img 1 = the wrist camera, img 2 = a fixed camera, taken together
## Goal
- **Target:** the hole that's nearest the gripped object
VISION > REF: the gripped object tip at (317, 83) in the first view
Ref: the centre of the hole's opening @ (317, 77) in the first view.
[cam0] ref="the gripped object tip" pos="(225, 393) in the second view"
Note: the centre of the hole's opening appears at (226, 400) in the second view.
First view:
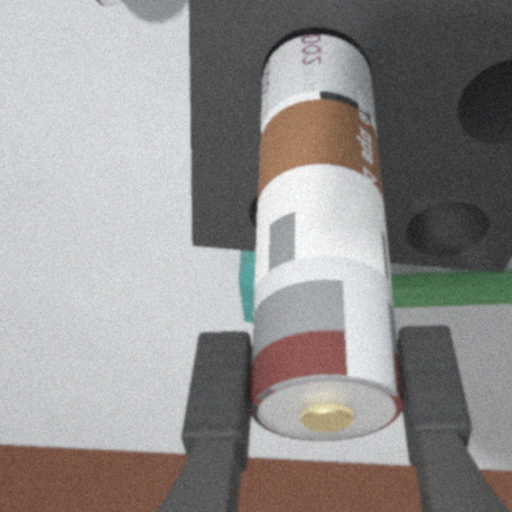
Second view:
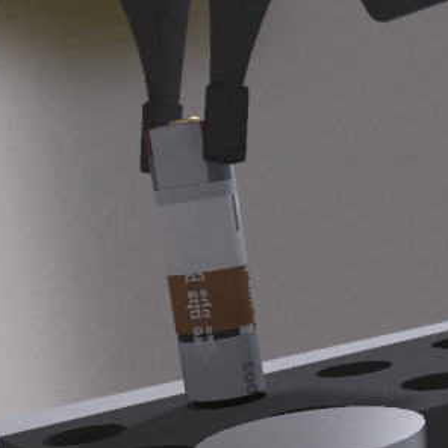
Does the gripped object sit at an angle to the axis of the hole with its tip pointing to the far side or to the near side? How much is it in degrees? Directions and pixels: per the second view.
0°
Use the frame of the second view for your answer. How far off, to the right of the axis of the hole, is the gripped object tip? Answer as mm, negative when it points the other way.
0.1
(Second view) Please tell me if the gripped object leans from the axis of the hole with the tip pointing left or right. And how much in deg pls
0°
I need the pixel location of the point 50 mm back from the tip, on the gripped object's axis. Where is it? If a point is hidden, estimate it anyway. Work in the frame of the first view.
(323, 294)
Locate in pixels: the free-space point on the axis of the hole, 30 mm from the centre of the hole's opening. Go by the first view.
(320, 190)
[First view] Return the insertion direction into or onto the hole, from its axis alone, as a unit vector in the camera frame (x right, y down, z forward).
[-0.04, -0.85, 0.52]
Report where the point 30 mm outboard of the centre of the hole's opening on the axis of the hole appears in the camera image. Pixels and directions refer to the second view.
(209, 287)
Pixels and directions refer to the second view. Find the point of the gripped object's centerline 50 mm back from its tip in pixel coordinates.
(197, 203)
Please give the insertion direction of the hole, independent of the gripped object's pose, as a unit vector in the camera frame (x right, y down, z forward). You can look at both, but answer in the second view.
[0.15, 0.97, 0.17]
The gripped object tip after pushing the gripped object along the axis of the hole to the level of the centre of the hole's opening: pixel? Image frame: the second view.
(226, 400)
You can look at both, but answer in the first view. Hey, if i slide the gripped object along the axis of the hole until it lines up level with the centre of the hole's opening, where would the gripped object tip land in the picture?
(317, 77)
